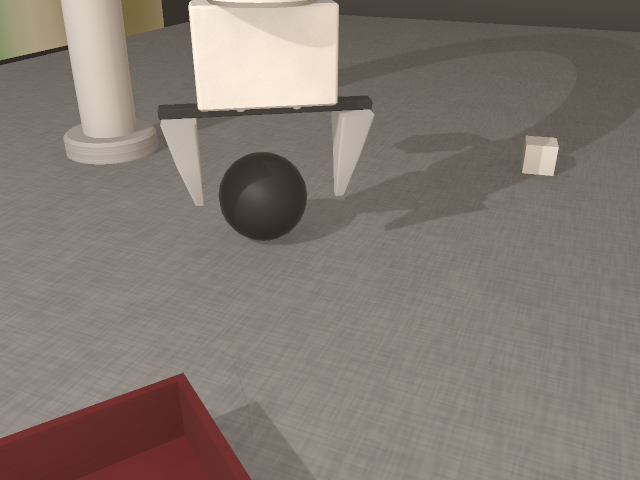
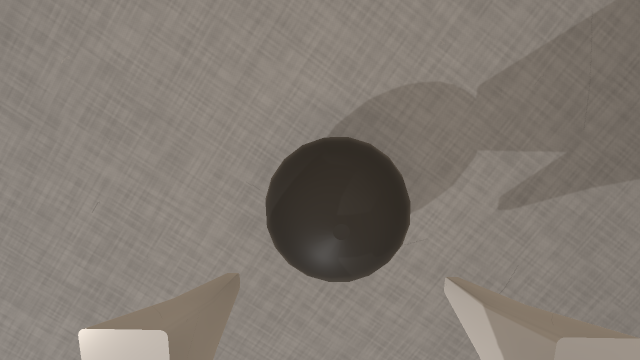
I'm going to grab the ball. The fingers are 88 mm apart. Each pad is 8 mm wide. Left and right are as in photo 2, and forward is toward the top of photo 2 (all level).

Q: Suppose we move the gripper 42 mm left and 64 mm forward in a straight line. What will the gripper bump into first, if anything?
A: The ball
